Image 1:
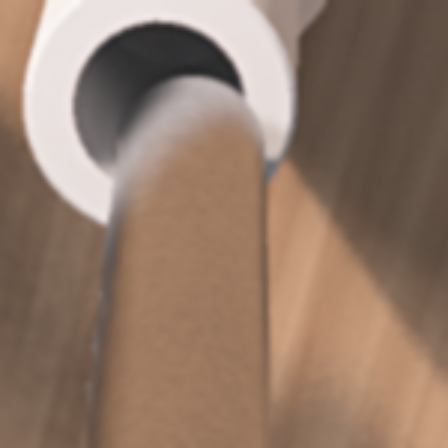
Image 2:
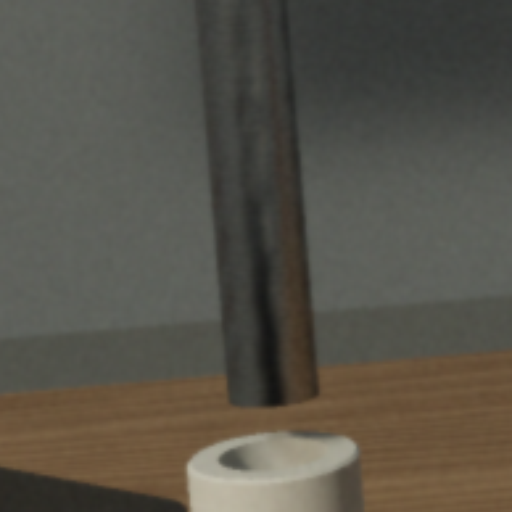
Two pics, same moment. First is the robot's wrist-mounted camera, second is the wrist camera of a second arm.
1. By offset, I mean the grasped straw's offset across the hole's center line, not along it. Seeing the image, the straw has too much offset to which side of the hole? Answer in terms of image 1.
The right

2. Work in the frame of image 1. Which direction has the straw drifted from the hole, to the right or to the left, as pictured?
It has drifted to the right.

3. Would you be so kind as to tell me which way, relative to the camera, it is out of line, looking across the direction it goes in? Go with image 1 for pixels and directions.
Away from the camera
